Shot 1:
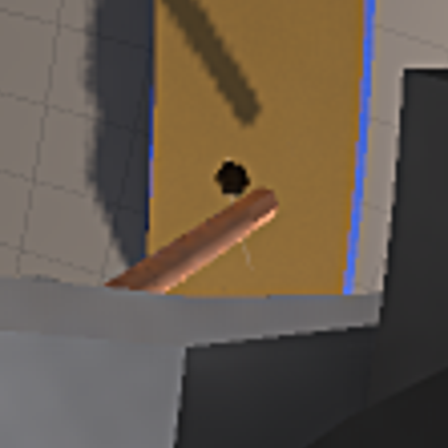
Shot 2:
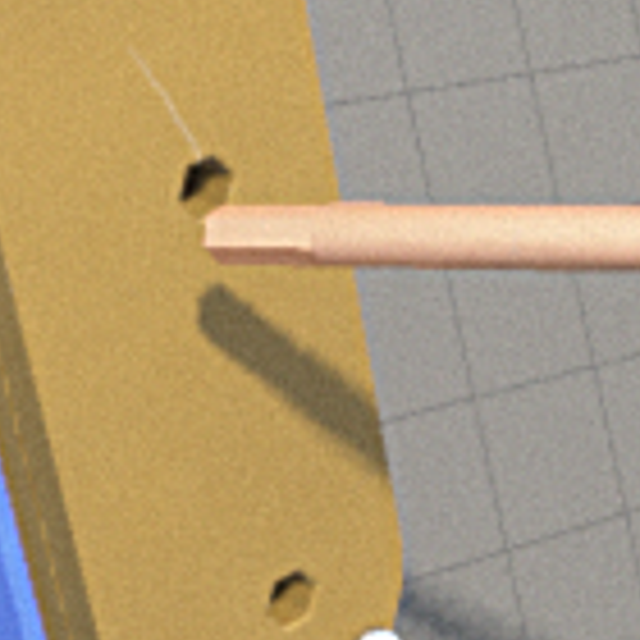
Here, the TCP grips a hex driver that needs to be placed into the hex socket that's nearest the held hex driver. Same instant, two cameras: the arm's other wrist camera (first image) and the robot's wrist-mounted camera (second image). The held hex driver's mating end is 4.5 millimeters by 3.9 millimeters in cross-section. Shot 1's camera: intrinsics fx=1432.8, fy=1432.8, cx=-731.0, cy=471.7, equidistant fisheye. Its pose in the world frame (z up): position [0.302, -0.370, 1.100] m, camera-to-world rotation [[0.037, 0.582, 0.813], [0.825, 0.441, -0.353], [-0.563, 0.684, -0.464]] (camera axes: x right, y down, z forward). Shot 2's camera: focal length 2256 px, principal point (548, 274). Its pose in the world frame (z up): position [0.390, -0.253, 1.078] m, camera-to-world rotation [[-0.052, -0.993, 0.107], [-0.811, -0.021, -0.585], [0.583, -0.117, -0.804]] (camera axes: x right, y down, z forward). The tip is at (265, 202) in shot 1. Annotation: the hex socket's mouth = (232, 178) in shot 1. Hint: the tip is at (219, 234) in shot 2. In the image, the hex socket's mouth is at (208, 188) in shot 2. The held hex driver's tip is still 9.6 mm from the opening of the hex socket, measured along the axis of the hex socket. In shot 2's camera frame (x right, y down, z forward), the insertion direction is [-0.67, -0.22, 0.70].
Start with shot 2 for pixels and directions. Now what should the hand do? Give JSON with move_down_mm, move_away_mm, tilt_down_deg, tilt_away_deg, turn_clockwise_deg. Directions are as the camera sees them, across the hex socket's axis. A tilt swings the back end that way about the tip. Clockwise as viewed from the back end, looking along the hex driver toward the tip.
{"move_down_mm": -3.0, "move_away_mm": 4.7, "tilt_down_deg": 15, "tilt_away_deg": -13, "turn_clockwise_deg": 0}
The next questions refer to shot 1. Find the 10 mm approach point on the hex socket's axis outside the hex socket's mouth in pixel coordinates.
(226, 194)
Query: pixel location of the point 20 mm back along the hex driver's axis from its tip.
(206, 241)
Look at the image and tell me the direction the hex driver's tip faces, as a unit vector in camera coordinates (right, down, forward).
[0.85, -0.37, 0.37]
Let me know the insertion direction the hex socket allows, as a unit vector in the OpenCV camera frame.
[0.65, -0.39, 0.65]
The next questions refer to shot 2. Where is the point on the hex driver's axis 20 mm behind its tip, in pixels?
(446, 236)
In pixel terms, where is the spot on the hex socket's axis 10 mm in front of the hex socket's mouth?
(283, 214)
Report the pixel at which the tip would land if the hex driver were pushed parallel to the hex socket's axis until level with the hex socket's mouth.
(148, 208)
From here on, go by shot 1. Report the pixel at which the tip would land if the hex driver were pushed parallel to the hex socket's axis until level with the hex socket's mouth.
(269, 186)
